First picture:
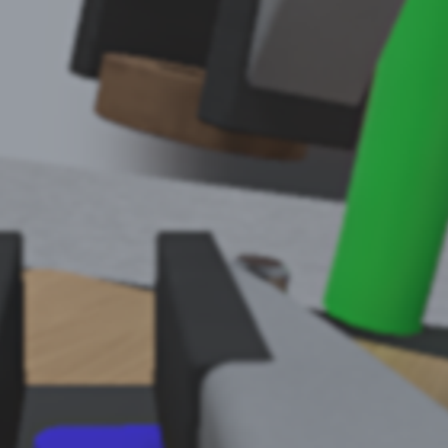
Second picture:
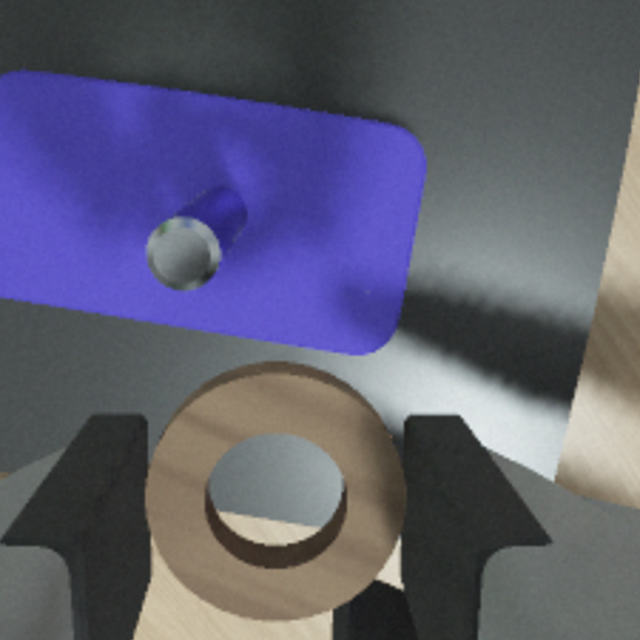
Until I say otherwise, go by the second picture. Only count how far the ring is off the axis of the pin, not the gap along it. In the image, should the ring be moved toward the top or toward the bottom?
Top

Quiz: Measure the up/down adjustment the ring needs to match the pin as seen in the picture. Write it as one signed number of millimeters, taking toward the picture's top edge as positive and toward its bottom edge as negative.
+22 mm

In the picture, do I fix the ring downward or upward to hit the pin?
Fix it upward in the picture.

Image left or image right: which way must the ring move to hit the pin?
Image left

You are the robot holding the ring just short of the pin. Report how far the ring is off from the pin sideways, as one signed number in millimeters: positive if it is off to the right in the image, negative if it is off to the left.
+13 mm

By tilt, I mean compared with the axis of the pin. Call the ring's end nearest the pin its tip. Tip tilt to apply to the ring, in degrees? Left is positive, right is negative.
-3°

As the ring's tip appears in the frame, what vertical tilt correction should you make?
Tip tilted up

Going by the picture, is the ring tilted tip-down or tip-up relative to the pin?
tip-down

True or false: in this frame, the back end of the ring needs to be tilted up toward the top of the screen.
False
